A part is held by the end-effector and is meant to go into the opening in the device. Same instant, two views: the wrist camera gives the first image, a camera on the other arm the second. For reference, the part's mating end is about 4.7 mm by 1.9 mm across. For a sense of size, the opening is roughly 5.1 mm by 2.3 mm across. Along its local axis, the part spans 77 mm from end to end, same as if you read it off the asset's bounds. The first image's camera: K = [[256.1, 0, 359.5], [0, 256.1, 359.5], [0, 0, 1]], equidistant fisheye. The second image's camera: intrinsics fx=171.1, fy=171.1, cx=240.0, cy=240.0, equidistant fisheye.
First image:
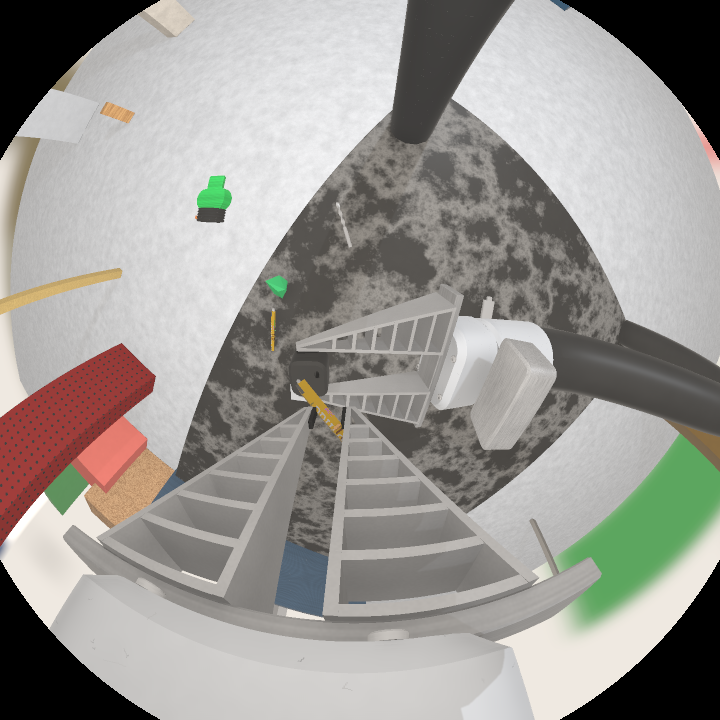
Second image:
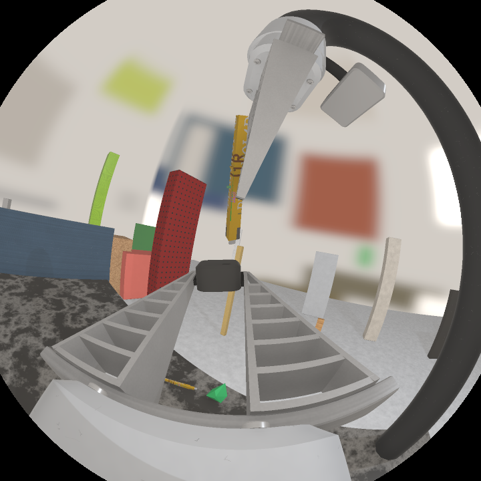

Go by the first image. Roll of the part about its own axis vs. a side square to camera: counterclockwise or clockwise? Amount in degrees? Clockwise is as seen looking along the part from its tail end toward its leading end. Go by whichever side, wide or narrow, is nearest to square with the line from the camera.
Can't tell exactly from this view: somewhere between 28° clockwise and 10° counterclockwise. I'd look again from closer, or from another side.
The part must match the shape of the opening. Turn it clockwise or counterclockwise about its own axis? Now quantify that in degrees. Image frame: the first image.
Hard to tell from this view: somewhere between 26° clockwise and 6° counterclockwise. A closer look or another angle would help.
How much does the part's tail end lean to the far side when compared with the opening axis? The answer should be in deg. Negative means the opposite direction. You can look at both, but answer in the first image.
-14
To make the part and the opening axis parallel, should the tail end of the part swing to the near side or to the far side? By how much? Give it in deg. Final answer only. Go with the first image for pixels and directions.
14° to the far side
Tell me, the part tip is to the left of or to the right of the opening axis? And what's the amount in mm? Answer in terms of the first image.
9.4 mm left
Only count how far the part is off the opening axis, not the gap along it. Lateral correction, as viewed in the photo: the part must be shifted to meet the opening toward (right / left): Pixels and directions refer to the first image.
Right
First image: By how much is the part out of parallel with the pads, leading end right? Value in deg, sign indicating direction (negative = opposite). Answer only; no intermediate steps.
-34
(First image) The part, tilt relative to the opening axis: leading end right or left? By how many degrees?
32° left
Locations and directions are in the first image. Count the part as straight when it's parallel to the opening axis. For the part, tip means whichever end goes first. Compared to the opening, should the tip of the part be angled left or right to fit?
Right.
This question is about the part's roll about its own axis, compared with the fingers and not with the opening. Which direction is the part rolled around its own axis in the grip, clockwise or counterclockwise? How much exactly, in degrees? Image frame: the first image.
Unclear from this view: somewhere between 13° counterclockwise and 45° counterclockwise. A closer look or another angle would help.
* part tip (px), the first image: (299, 382)
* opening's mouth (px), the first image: (317, 375)
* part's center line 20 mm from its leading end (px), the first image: (314, 401)
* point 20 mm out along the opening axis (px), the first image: (312, 397)
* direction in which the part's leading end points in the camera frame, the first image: [-0.58, -0.43, 0.70]
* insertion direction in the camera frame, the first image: [-0.02, -0.56, 0.83]
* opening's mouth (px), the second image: (226, 264)
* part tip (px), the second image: (232, 243)
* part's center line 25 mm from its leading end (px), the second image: (234, 209)
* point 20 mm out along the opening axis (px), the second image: (225, 231)
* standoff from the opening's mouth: 12.1 mm
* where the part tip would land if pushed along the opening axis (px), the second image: (232, 261)
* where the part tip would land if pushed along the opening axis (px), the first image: (302, 369)
